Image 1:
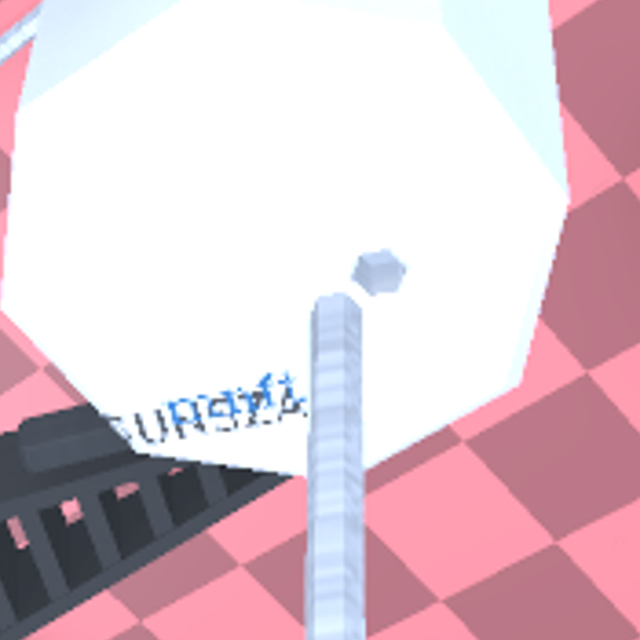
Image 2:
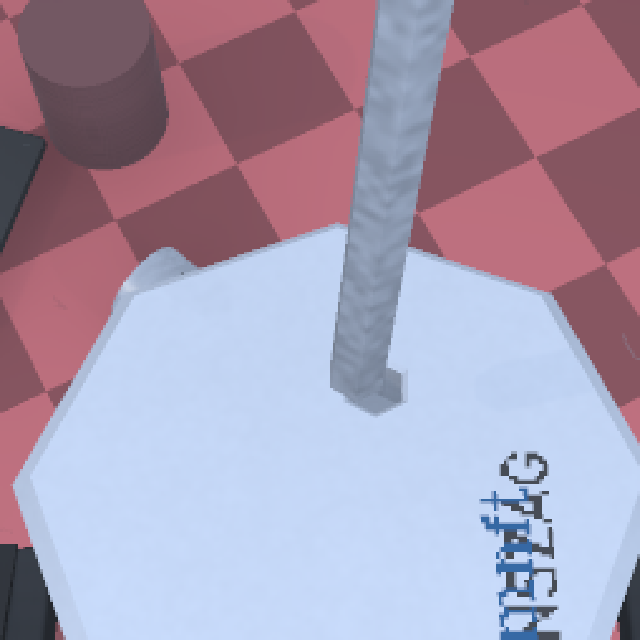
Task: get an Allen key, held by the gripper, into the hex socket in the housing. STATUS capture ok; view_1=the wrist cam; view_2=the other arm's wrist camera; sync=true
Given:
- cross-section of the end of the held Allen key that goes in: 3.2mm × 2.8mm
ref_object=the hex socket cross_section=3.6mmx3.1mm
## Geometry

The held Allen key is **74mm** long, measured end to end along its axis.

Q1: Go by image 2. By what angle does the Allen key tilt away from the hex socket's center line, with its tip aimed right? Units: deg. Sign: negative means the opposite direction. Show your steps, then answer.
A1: Tip at (355, 377)
20 mm back along its center line: (392, 145)
If it were straight, that would be at (359, 144)
The difference has a component of 32.2 px right
At about 22.65 px/mm, that's 32.2 / 22.65 = 1.4 mm
Its back end leans asin(1.4 / 20) = 4° that way, so its tip points left
=> -4
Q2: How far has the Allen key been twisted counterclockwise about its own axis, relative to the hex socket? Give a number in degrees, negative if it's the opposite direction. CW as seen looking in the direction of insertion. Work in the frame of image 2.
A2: -1
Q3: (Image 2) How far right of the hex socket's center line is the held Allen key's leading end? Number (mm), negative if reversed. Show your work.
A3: Tip at (355, 377), hex socket at (375, 384)
Gap along the axis ≈ 4.8 mm
Pushed straight in, it lands at (354, 421)
Its miss has a component of 19.8 px left
Scale that way ≈ 17.4 px/mm
Offset = 19.8 / 17.4 = 1.1 mm
=> -1.1
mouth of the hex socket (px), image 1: (379, 276)
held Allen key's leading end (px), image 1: (335, 309)
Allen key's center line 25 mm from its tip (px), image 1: (335, 596)
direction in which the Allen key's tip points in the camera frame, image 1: [0.00, -0.73, 0.69]
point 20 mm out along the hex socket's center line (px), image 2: (384, 168)
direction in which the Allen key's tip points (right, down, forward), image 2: [-0.07, 0.52, 0.85]
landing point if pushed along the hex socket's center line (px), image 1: (337, 266)
